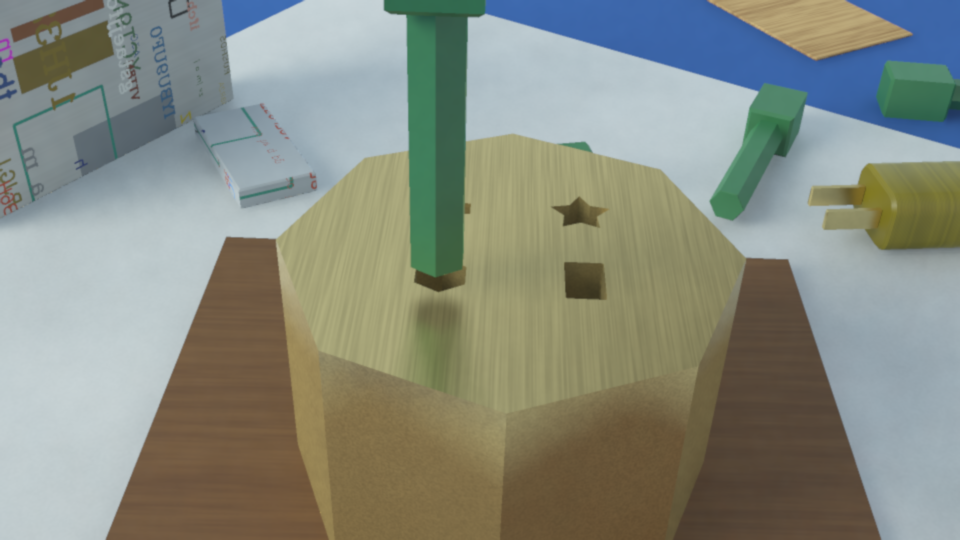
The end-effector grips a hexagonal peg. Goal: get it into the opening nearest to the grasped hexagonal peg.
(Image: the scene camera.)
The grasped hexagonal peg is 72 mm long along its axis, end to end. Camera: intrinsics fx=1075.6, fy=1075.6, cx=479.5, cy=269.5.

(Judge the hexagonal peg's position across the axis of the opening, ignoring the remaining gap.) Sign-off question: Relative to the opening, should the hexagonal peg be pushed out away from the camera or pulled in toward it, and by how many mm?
Out away from the camera, 3.8 mm
